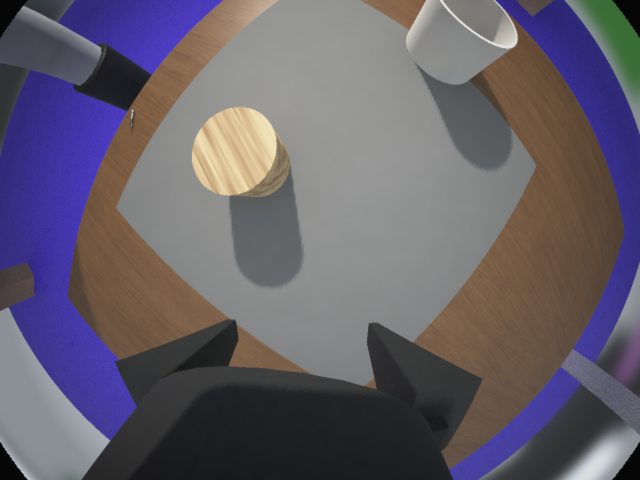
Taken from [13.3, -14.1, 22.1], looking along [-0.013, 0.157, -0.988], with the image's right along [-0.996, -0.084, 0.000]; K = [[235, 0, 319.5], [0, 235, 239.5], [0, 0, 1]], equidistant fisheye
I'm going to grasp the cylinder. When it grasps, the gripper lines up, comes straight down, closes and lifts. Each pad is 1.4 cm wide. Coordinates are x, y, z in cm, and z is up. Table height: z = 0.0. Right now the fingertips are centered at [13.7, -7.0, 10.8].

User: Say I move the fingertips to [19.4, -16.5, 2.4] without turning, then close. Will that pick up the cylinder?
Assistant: Yes
